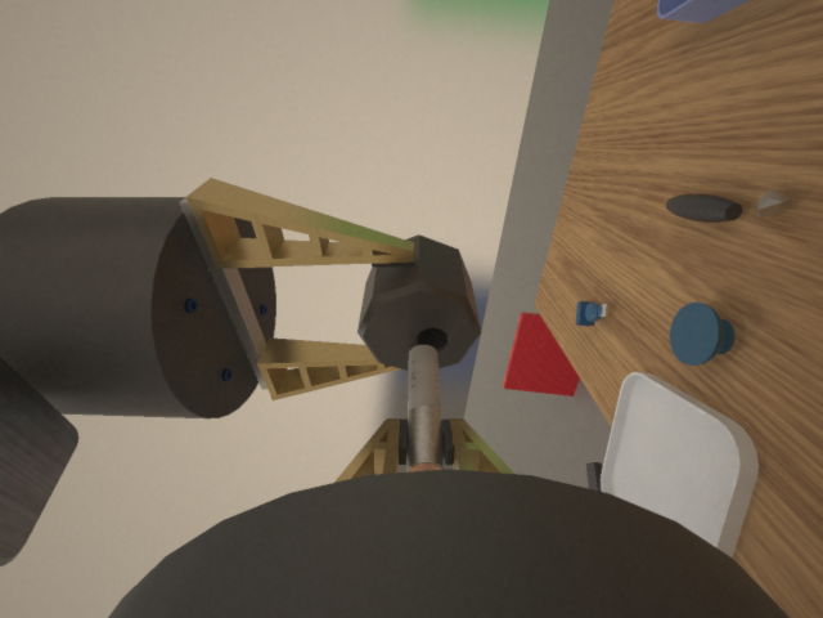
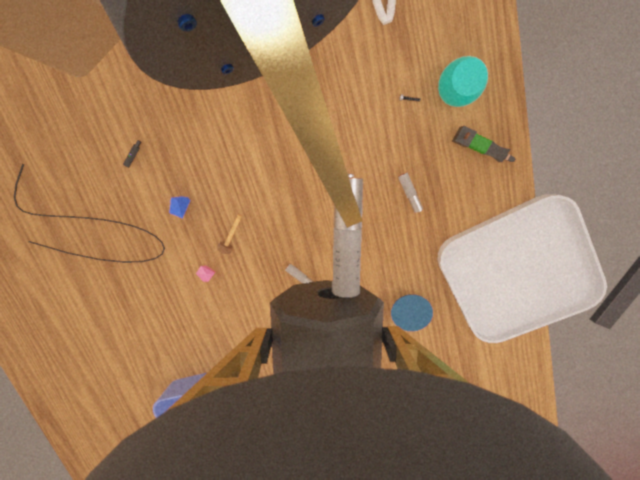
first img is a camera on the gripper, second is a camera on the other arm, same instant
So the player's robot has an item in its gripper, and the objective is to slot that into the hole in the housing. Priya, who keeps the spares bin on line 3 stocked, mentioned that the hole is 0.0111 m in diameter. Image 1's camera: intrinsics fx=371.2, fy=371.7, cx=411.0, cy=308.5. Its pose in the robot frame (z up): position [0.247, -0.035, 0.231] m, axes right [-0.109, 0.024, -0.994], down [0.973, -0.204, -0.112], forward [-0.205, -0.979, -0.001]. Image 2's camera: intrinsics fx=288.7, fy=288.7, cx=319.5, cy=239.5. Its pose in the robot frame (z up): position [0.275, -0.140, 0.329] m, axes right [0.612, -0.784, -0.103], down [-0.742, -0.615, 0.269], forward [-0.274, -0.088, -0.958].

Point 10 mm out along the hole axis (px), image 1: (433, 361)
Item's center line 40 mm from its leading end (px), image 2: (348, 189)
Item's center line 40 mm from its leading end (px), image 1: (425, 459)
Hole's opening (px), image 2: (331, 292)
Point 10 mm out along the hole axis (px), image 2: (331, 269)
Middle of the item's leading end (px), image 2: (345, 292)
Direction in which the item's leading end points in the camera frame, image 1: [0.01, -0.65, 0.76]
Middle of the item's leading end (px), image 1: (423, 354)
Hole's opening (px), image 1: (432, 340)

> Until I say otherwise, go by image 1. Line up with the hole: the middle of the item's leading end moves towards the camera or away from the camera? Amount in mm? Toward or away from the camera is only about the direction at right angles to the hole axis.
Towards, 5.4 mm

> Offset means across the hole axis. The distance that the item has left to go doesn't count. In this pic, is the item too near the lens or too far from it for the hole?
Too far

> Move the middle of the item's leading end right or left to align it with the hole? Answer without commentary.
Right

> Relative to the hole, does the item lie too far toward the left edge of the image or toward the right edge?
It lies too far toward the left edge.
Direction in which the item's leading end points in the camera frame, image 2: [0.00, 0.98, 0.21]
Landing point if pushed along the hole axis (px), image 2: (345, 295)
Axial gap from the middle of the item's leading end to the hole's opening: 1.4 mm
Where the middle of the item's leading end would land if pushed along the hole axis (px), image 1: (423, 351)

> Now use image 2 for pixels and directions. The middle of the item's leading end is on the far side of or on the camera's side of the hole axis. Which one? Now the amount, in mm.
Camera's side, 3.0 mm

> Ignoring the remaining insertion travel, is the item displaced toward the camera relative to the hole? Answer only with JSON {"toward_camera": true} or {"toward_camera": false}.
{"toward_camera": true}
